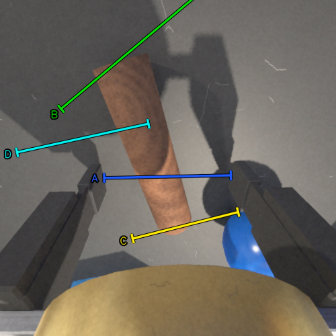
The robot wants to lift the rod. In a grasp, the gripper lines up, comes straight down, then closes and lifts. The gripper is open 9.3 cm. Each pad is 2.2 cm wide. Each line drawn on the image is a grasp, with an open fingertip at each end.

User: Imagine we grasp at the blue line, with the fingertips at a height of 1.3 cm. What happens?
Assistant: It's held firmly, and lifts cleanly.
